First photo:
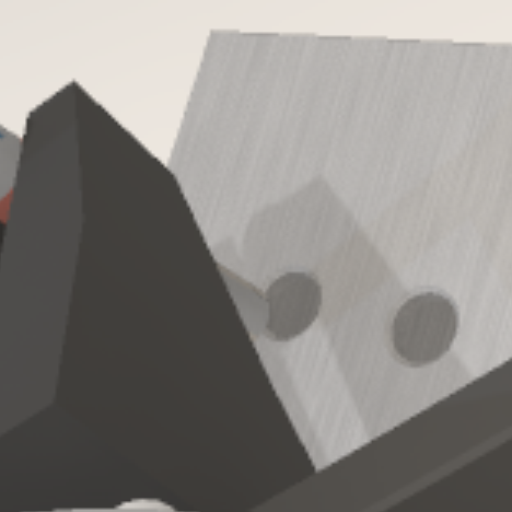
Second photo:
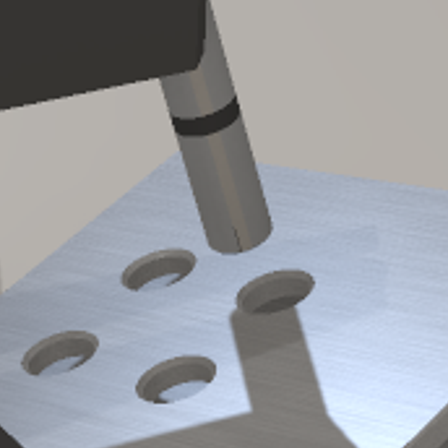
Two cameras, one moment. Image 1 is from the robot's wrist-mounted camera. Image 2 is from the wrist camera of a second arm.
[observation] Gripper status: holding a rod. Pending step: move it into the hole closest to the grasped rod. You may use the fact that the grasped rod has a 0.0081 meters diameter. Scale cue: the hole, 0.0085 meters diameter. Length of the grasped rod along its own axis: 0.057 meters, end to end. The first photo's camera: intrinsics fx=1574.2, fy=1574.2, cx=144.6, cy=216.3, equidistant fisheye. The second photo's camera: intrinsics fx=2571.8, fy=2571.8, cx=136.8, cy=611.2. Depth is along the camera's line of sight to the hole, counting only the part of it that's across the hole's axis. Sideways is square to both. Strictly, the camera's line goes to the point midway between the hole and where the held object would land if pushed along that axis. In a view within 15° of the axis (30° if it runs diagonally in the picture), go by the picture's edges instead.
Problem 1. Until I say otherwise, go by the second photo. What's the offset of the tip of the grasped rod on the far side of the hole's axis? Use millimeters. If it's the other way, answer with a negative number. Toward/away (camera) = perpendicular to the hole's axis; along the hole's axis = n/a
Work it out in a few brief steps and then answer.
The second photo: tip at (241, 237), hole at (275, 291)
The first photo: tip at (242, 317), hole at (287, 302)
Let g be the gap along the axis, d the offset away from the second photo's camera, and s the offset to the right in the second photo
s ≈ -2.1 mm
In the second photo it looks 7.4 mm out along the axis: 0.87 g + 0.49 d = 7.4
In the first photo it looks 4.3 mm across the axis (down is positive): 0.89 d - 0.46 s = 4.3
Solving: g = 6.4 mm, d = 3.7 mm
So: 3.7

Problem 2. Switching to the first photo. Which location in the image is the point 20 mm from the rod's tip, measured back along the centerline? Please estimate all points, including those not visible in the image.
(145, 260)

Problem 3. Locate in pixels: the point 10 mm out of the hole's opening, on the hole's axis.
(242, 277)

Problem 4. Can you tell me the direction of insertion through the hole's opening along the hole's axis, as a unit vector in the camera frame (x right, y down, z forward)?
[0.59, 0.34, 0.73]

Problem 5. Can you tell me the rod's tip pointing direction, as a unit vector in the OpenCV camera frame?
[0.58, 0.36, 0.73]

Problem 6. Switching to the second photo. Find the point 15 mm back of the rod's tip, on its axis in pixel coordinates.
(209, 129)

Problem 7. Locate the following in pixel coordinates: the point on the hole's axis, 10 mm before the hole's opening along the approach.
(254, 220)

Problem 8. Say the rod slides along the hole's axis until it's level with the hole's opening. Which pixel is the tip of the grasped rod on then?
(254, 282)

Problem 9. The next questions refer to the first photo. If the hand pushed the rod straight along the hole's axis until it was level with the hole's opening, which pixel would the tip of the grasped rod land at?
(270, 333)

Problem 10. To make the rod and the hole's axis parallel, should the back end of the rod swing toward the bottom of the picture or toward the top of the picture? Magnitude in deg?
1° down
